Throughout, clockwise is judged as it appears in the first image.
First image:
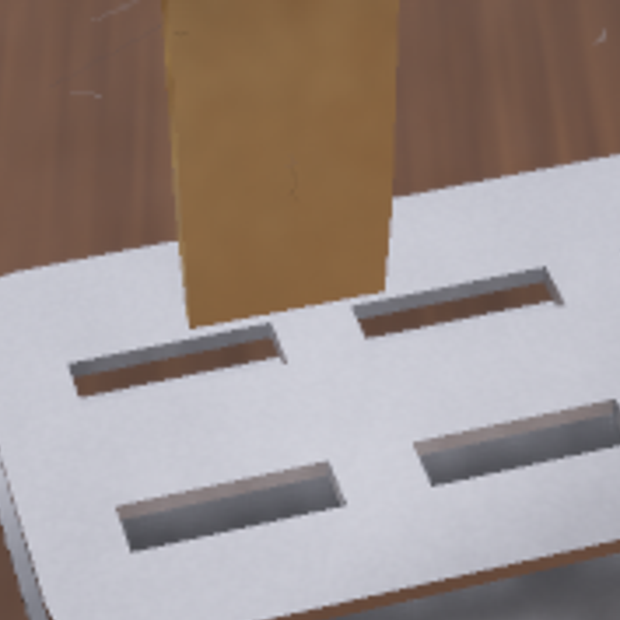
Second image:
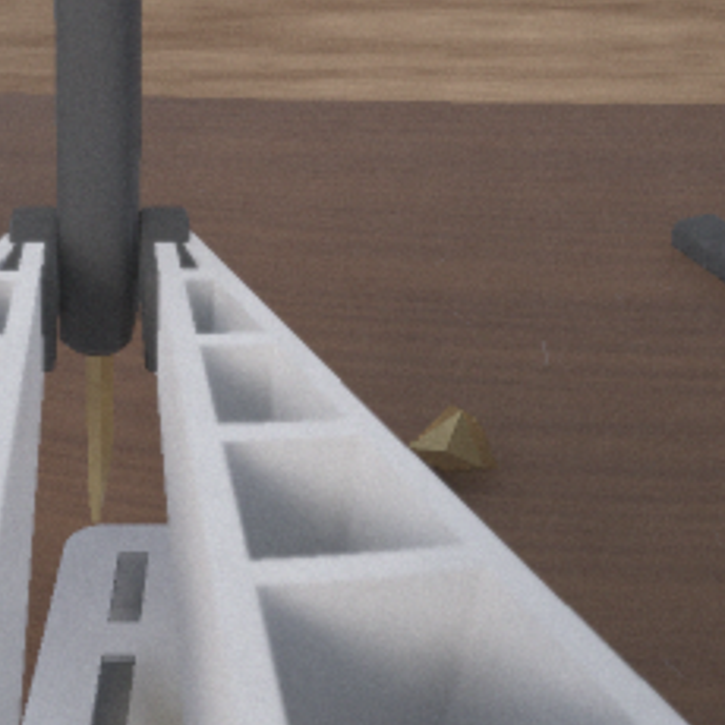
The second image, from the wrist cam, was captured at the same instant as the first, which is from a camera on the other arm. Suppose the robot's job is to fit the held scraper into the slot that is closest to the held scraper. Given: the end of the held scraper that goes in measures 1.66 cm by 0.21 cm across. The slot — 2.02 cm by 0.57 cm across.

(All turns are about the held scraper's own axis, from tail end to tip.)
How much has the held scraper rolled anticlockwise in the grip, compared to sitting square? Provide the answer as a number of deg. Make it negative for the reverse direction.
-7
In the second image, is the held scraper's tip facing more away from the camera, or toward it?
Away
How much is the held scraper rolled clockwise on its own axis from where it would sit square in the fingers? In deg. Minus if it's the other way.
7
